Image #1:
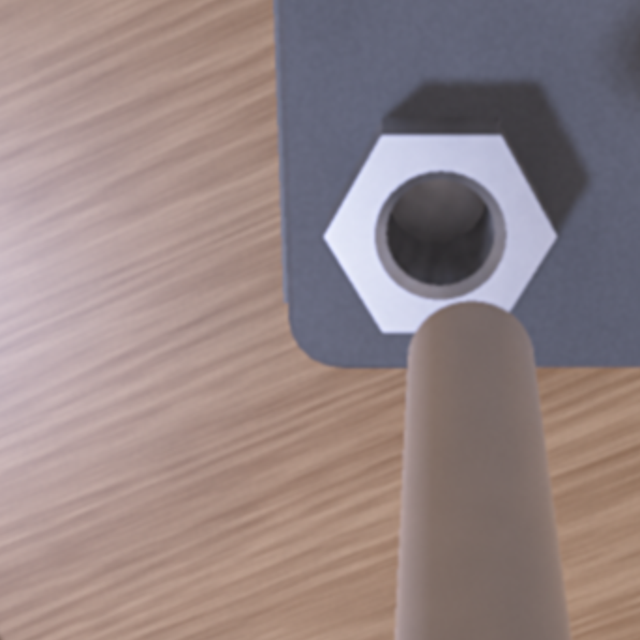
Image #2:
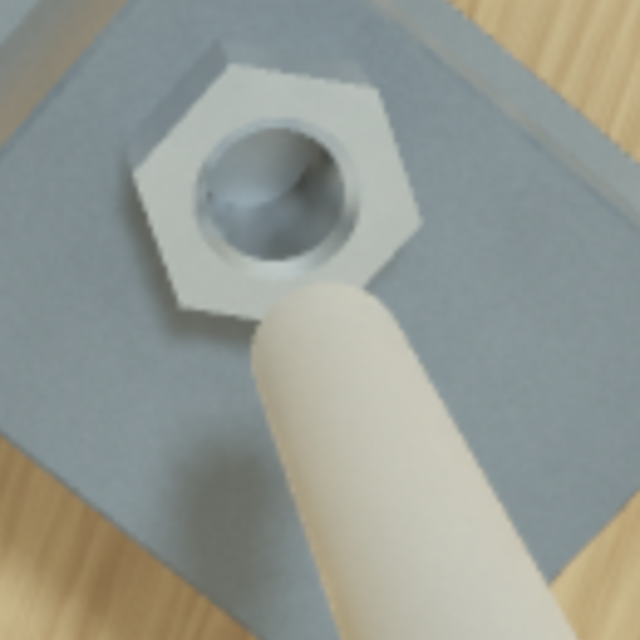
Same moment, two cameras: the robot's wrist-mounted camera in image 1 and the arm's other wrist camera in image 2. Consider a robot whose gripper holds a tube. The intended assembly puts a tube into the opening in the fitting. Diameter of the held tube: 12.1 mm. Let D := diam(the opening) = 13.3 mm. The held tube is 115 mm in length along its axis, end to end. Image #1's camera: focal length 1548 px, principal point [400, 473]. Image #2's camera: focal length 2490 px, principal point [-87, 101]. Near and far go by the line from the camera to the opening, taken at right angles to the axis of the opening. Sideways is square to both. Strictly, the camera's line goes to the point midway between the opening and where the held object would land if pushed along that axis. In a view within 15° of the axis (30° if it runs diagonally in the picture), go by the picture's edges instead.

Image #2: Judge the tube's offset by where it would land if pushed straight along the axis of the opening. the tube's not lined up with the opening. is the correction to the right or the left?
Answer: to the right

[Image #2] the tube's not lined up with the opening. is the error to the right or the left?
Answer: to the left

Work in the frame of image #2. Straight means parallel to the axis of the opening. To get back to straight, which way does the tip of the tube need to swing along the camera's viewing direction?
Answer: Toward the camera

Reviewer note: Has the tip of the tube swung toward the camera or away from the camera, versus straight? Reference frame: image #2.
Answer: The tip has swung 4° away from the camera.
